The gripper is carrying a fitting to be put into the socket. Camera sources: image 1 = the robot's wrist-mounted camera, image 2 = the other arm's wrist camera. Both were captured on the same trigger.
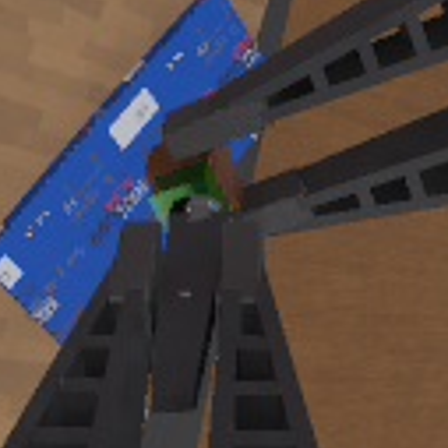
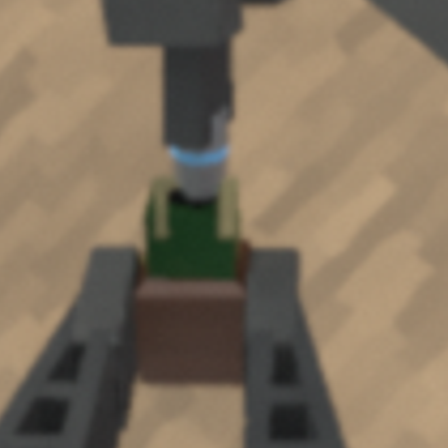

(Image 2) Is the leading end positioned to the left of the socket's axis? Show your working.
Leading end at [200, 191], socket at [192, 195]
Gap along the axis ≈ 2.5 mm
Pushed straight in, it lands at [201, 210]
Its miss has a component of 7.9 px to the right
Scale that way ≈ 8.42 px/mm
Offset = 7.9 / 8.42 = 0.9 mm
Final answer: no
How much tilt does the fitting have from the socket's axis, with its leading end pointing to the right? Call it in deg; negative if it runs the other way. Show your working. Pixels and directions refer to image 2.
Leading end at [200, 191]
10 mm back along its center line: [198, 112]
If it were straight, that would be at [198, 112]
The difference has a component of 0.2 px to the right
At about 8.87 px/mm, that's 0.2 / 8.87 = 0.0 mm
Its back end leans asin(0.0 / 10) = 0° that way
Final answer: 0
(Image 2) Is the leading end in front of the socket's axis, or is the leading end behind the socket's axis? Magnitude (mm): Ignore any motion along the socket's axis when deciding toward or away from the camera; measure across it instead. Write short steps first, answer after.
Image 2: leading end at [200, 191], socket at [192, 195]
Image 1: leading end at [204, 205], socket at [187, 213]
Let g be the gap along the axis, d the offset away from image 2's camera, and s the offset to the right in image 2
s ≈ 0.9 mm
In image 2 it looks 0.5 mm out along the axis: 0.9 g + 0.44 d = 0.5
In image 1 it looks 2.5 mm across the axis (right is positive): -0.78 d - 0.63 s = 2.5
Solving: g = 2.5 mm, d = -3.9 mm
Final answer: in front, 3.9 mm
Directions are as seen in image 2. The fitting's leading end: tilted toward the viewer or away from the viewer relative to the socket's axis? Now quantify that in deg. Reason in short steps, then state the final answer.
If it were straight, the fitting would be seen about 64° from end-on
It's seen about 64° from end-on
Its back end leans 64 - 64 = 0°
Final answer: 0°
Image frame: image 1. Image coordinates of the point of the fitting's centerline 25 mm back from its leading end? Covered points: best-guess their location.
[193, 275]
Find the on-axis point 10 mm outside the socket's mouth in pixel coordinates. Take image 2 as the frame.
[190, 119]
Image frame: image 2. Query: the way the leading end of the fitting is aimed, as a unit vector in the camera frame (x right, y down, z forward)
[-0.02, 0.85, 0.53]
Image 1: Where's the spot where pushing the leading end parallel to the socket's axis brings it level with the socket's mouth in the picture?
[205, 199]
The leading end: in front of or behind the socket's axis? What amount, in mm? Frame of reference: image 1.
in front, 3.2 mm
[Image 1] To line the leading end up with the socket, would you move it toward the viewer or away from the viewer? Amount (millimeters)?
away, 3.2 mm
